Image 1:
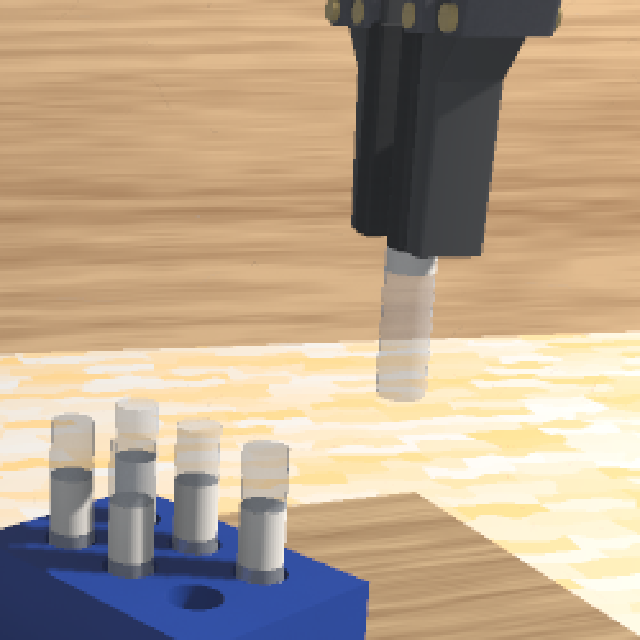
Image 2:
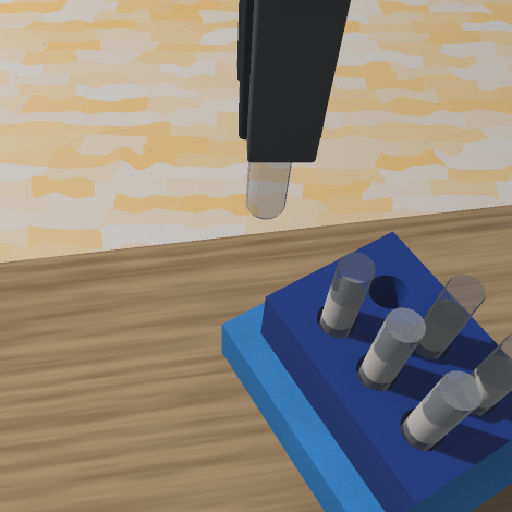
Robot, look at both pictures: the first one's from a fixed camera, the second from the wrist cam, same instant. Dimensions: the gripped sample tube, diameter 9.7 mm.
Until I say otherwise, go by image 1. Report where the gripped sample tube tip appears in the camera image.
(400, 395)

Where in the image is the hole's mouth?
(194, 597)

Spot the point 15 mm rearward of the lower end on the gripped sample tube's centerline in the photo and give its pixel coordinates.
(405, 323)

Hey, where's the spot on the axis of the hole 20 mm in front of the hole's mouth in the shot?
(198, 506)

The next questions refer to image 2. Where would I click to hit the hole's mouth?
(388, 291)

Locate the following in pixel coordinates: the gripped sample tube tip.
(265, 205)

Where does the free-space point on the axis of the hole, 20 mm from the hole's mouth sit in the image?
(406, 254)

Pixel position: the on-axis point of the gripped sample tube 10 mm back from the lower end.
(268, 177)

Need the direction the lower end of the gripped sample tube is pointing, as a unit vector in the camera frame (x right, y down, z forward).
[0.00, 0.51, 0.86]

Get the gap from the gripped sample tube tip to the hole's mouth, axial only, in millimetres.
41.4

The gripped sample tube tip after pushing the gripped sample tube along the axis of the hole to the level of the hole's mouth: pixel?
(256, 293)

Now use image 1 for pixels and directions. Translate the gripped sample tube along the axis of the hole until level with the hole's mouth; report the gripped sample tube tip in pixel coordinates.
(384, 584)

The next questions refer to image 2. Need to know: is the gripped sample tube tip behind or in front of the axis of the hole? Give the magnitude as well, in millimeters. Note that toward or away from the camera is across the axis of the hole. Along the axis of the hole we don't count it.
13.9 mm in front

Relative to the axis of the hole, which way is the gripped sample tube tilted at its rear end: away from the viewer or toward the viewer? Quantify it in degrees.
1° away
